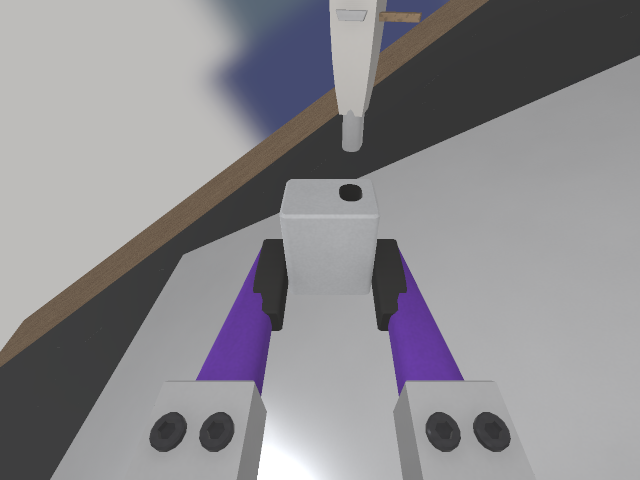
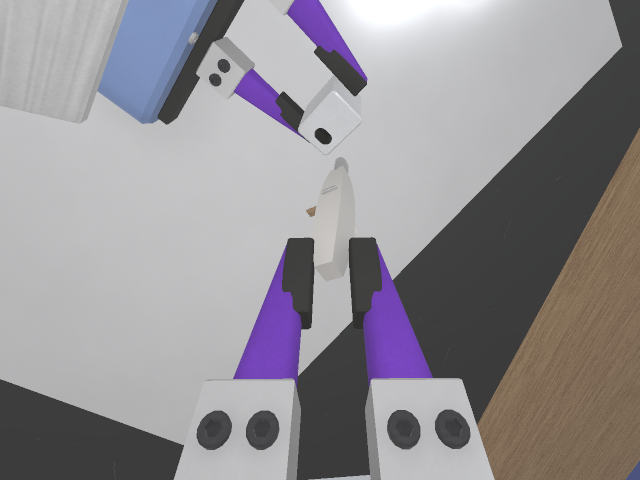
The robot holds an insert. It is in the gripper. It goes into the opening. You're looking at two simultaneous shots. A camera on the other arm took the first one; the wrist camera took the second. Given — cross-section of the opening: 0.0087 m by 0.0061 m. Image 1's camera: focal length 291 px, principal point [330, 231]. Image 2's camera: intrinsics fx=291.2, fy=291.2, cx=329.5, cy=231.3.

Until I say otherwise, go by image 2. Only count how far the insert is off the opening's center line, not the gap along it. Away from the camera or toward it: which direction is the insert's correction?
Toward the camera.
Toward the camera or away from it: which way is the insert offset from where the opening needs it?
Away
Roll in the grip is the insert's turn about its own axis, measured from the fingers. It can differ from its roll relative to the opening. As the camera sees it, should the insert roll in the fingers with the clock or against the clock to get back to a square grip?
with the clock
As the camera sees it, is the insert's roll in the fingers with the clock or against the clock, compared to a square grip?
against the clock
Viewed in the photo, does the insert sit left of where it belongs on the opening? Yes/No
No
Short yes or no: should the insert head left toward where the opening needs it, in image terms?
Yes
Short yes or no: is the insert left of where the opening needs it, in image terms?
No
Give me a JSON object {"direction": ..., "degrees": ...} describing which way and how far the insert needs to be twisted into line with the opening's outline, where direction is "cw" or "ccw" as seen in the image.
{"direction": "ccw", "degrees": 18.4}
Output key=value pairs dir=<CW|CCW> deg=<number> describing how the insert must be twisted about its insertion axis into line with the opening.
dir=CCW deg=18.4
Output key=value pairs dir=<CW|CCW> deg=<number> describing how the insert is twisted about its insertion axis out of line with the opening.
dir=CW deg=18.4
